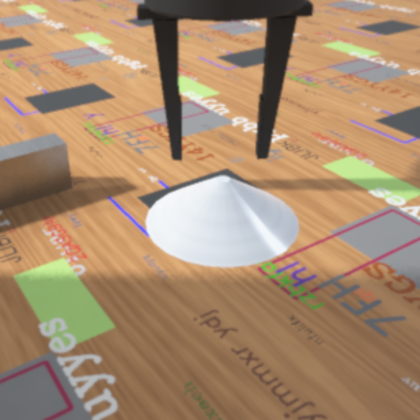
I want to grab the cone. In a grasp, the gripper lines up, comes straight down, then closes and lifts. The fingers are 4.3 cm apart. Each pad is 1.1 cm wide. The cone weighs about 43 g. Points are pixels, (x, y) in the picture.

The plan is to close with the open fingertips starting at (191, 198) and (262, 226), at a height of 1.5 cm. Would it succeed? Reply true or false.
false
